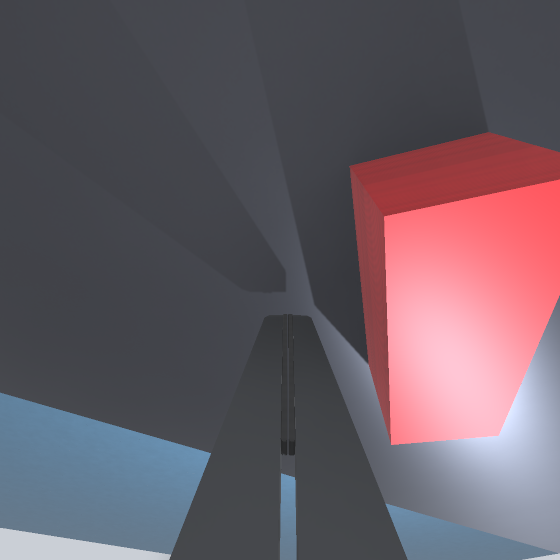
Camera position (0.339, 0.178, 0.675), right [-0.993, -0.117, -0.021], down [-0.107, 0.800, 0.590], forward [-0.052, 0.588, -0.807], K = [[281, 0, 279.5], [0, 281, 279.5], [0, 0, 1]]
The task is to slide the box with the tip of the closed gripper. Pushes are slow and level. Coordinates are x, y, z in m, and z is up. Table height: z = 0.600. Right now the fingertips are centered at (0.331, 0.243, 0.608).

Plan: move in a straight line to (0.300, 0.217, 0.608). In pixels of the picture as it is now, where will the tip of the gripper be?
(407, 265)

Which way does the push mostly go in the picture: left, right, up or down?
right

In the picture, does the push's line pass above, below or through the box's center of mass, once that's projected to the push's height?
Above it

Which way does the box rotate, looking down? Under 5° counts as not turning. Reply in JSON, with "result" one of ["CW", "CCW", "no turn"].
{"result": "CW"}

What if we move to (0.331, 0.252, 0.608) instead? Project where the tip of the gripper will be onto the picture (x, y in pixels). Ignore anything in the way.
(284, 338)
